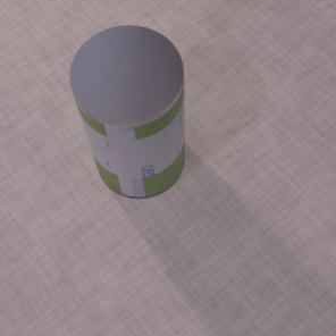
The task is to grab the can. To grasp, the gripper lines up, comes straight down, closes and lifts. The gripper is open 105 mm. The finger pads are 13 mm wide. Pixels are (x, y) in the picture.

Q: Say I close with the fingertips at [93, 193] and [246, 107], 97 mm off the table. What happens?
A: The fingers miss it, and close on air.
